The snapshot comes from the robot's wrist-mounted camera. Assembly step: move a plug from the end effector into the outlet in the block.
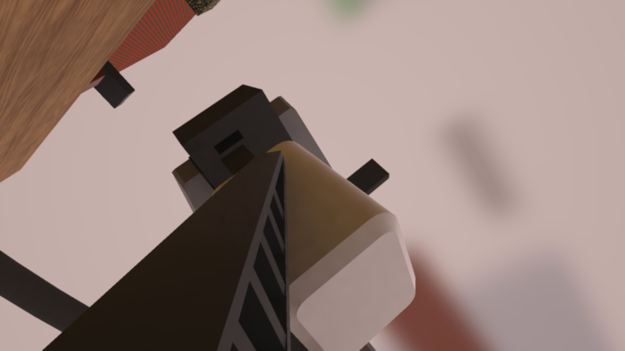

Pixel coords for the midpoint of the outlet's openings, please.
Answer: (242, 161)
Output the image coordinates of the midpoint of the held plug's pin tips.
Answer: (244, 172)
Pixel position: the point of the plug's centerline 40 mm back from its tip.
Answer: (337, 273)
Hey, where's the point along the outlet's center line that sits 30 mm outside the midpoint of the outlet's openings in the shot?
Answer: (289, 202)
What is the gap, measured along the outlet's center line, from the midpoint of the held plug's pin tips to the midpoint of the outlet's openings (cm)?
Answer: 0.45 cm
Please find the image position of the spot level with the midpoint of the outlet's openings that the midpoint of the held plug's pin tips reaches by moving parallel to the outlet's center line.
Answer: (239, 167)
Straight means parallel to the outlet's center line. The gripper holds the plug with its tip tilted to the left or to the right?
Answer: The tip is tilted to the left.
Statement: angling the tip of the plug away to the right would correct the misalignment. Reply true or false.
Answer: true
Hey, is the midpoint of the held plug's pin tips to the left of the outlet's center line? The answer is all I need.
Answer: yes
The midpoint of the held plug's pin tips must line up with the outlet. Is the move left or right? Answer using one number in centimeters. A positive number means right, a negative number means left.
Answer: 0.09
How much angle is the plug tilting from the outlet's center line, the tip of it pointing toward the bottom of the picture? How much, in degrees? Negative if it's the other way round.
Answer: -9
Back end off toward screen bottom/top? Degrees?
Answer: Toward screen bottom, 9°
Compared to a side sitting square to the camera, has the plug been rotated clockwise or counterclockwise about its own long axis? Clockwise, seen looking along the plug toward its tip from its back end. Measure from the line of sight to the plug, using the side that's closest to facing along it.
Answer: clockwise
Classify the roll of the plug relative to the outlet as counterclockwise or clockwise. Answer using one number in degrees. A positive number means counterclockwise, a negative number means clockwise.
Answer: -1
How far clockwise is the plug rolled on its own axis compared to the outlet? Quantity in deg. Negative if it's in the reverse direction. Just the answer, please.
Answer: 1
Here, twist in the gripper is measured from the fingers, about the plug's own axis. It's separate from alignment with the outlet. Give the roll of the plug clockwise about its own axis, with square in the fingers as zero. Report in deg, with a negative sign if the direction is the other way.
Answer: -10
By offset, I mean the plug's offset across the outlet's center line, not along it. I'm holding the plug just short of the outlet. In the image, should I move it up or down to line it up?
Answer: up
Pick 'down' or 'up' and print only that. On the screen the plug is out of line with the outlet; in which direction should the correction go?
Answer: up
